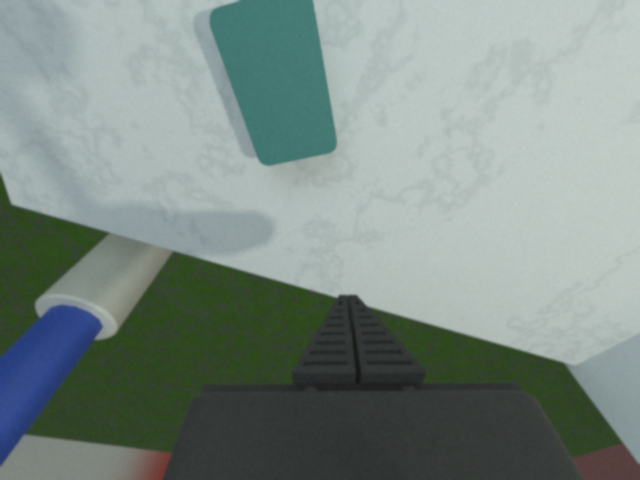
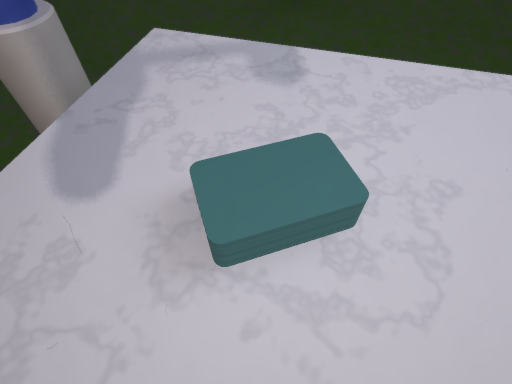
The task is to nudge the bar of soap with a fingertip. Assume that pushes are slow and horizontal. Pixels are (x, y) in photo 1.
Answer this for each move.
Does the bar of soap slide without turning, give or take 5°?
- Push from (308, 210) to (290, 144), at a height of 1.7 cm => Yes.
